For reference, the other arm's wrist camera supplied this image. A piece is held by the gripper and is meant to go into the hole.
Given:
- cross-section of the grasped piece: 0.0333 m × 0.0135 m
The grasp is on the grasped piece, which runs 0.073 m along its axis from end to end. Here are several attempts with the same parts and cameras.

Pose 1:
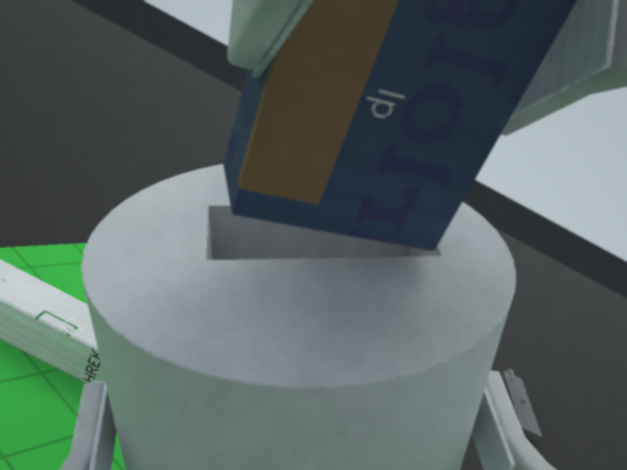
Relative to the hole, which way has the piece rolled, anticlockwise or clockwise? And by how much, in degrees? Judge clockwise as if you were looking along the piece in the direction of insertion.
anticlockwise, 6 degrees
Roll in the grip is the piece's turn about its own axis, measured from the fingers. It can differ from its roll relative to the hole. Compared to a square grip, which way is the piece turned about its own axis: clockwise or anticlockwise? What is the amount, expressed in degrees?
0 degrees

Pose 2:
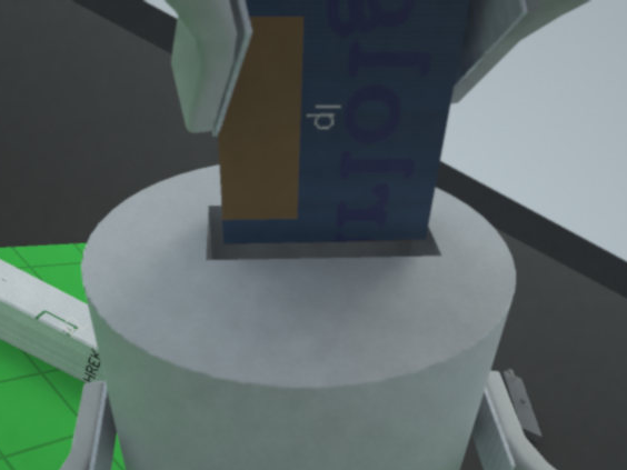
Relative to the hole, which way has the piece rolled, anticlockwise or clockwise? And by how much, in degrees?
0 degrees
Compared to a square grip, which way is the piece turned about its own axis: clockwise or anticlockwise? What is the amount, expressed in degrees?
clockwise, 16 degrees

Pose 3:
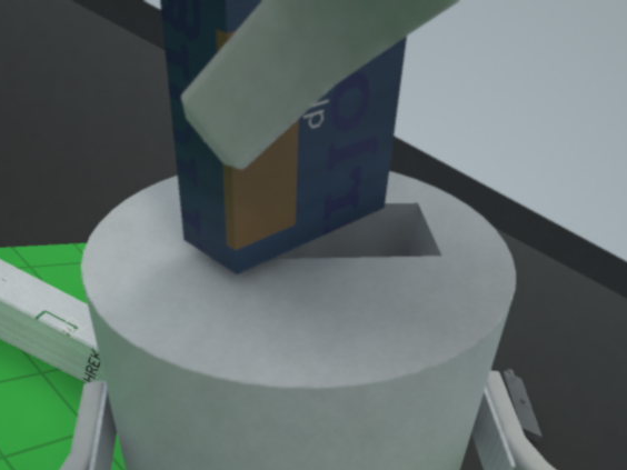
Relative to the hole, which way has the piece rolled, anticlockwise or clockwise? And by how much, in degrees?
anticlockwise, 38 degrees
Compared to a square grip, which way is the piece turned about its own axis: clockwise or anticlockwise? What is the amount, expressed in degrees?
clockwise, 25 degrees

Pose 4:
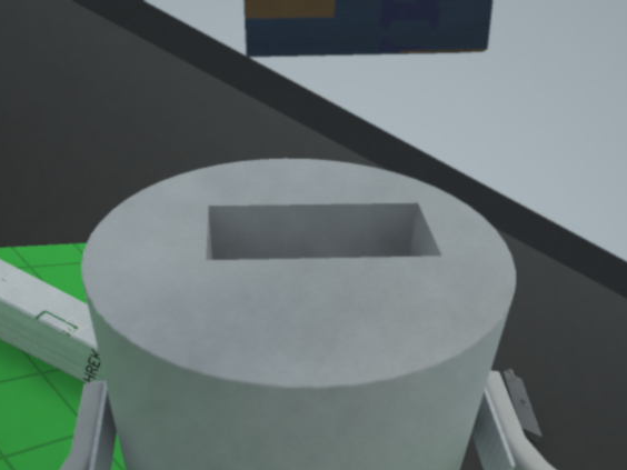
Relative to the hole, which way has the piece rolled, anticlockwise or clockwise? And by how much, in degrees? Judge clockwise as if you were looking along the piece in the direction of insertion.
0 degrees

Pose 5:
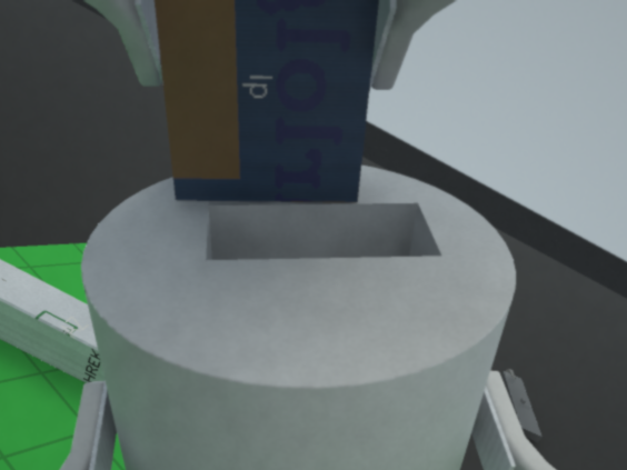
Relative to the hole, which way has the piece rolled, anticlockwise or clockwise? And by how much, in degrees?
clockwise, 3 degrees
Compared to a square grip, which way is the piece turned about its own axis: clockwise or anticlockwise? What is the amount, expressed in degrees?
0 degrees

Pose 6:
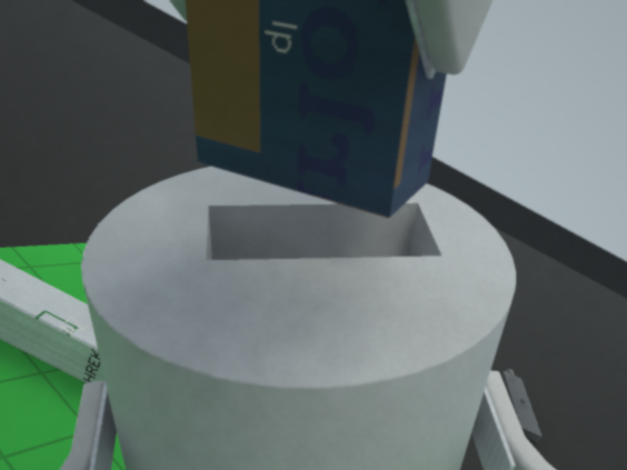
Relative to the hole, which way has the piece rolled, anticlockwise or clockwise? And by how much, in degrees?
clockwise, 35 degrees

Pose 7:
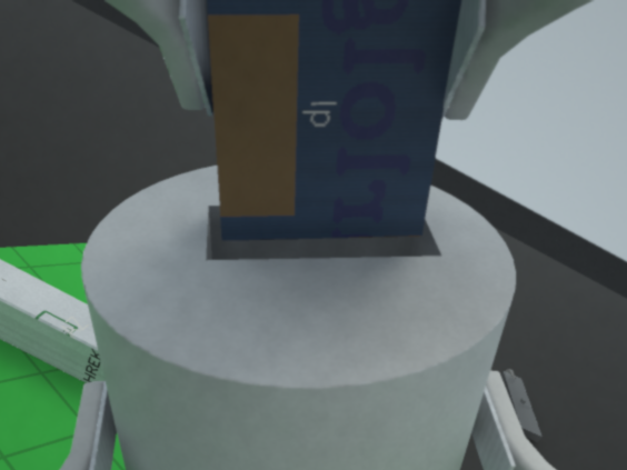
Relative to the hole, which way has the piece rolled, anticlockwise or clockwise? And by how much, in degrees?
0 degrees
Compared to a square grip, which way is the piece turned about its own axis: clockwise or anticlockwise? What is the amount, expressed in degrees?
anticlockwise, 7 degrees
